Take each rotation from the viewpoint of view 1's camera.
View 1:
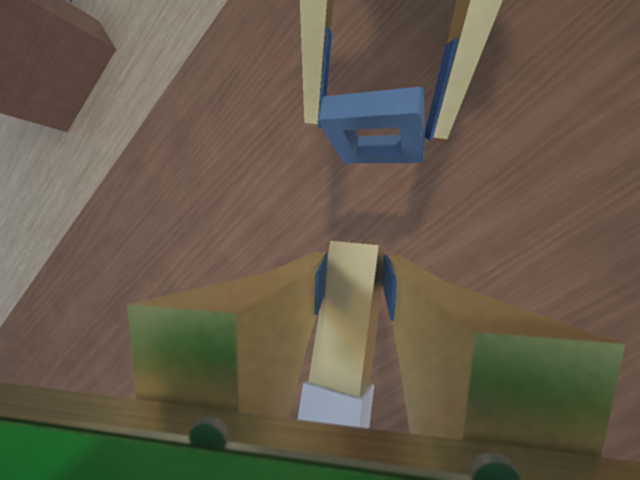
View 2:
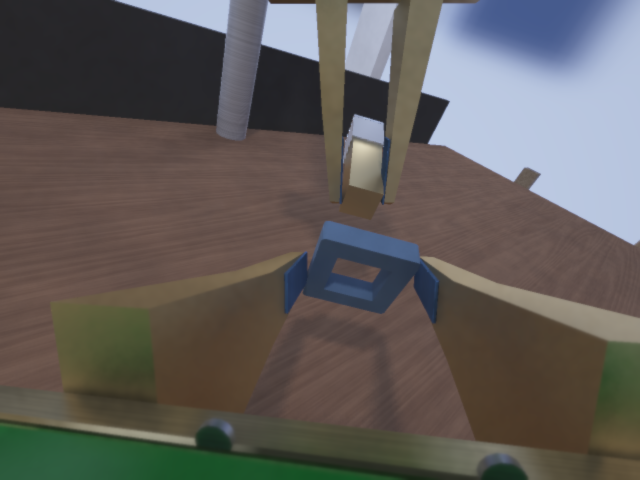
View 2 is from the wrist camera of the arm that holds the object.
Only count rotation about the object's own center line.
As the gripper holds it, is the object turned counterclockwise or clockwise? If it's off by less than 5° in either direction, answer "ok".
counterclockwise
